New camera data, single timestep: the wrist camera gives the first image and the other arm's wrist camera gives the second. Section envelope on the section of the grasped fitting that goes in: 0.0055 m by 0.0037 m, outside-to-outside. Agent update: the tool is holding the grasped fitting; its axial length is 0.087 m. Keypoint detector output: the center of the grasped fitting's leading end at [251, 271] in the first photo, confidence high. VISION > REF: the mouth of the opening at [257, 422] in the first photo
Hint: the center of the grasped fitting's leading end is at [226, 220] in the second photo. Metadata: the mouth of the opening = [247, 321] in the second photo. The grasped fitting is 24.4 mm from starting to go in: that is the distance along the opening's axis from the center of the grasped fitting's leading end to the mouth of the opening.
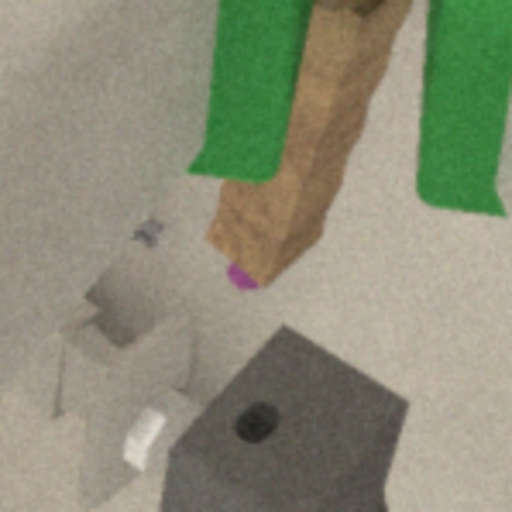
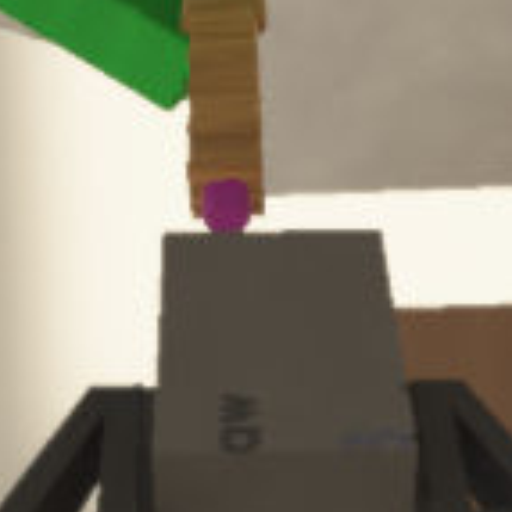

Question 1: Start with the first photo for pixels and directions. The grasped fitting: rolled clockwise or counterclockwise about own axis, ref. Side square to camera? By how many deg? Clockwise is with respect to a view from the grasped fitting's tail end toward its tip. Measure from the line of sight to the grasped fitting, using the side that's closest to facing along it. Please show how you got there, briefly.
Across its tip, its midline runs from [237, 259] to [265, 282]
Square to the camera, that would run from [233, 264] to [269, 277]
So it's rolled about 23° clockwise
Final answer: 23° clockwise
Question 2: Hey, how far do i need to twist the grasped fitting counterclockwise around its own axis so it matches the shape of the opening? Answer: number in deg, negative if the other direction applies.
4
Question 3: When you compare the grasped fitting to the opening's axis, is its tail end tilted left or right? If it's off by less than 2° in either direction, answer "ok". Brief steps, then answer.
Tip at [251, 271]
30 mm back along its center line: [323, 70]
If it were straight, that would be at [292, 51]
The difference has a component of 33.3 px right
At about 11.43 px/mm, that's 33.3 / 11.43 = 2.9 mm
Its tail end leans asin(2.9 / 30) = 6° that way, so its tip points left
Final answer: right
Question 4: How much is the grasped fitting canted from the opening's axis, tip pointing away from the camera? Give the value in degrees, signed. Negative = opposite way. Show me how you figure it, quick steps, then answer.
If it were straight, the grasped fitting would be seen about 40° from end-on
It's seen about 38° from end-on
Its tail end leans 40 - 38 = 2° towards the camera, so its tip points away from the camera
Final answer: 2
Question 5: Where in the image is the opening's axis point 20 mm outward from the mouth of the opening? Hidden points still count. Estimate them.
[282, 303]
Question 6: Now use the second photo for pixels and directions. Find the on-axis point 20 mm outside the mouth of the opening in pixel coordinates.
[244, 217]
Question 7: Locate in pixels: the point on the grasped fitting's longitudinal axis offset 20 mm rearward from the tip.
[225, 121]
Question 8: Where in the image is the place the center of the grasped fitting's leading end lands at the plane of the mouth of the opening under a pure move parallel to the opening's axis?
[228, 345]
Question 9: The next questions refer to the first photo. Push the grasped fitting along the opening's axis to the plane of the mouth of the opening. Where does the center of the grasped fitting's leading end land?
[223, 418]
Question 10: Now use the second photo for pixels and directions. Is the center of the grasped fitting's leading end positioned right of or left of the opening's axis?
left
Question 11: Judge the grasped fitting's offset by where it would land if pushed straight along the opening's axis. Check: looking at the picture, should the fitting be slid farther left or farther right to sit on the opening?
Farther right
